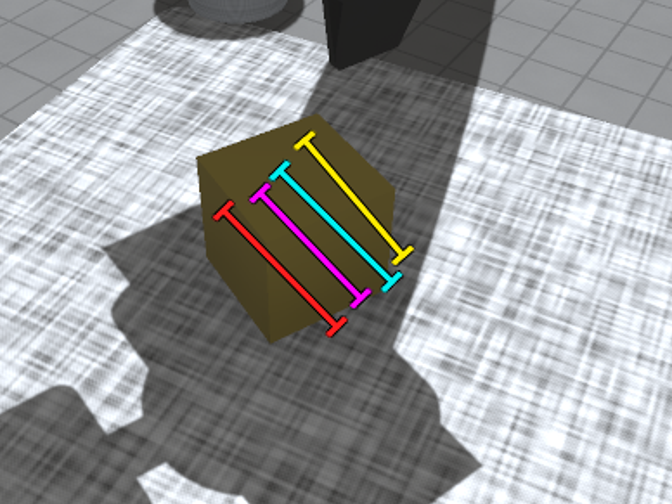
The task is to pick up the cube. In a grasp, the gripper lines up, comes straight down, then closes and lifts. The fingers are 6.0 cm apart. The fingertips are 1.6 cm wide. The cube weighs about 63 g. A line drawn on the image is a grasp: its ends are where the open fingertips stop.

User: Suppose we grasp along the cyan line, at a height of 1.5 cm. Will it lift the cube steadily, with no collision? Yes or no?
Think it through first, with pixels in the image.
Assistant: Open fingertips: [279, 170] and [391, 281]
Way in: clear.
The fingers overlap it by 2.6 cm from their tips.
Width at the pads: 4.1 cm
Once gripped, the pads press on it head-on.
Weight: about 63 g
Center of mass: [294, 225], 1.6 cm horizontally from the middle of where it's gripped
The pads can hold that.
Answer: Yes
